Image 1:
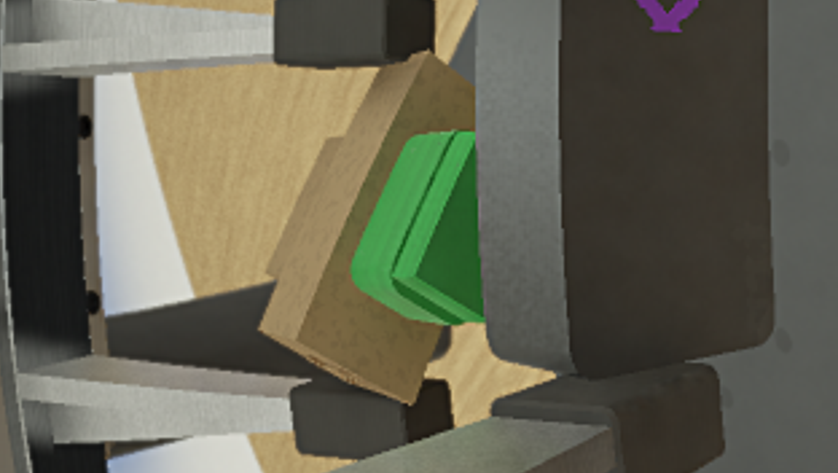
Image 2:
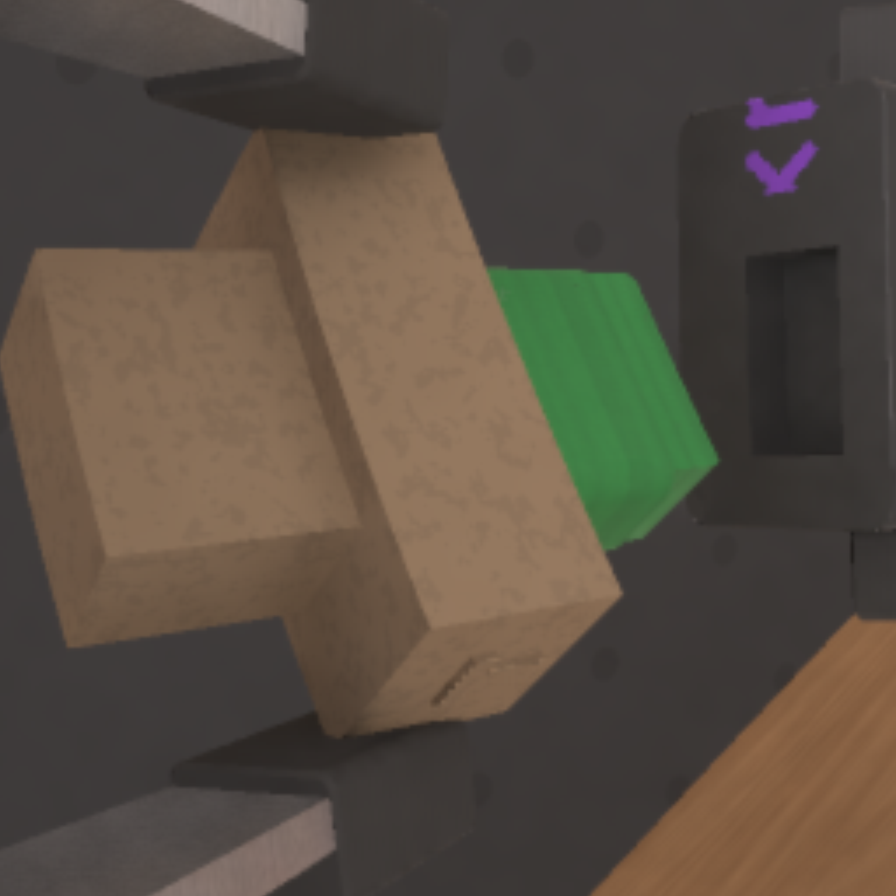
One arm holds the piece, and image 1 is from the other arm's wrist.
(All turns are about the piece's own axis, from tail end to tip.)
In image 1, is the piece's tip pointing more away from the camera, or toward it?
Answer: toward

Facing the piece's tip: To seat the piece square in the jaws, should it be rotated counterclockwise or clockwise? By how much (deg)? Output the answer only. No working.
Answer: 32° counterclockwise

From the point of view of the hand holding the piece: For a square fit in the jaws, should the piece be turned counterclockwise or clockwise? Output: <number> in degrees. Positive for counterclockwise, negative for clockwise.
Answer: -32

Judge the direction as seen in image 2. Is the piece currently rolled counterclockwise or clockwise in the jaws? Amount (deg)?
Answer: 32° counterclockwise

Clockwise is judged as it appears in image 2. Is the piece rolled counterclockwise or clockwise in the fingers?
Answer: counterclockwise
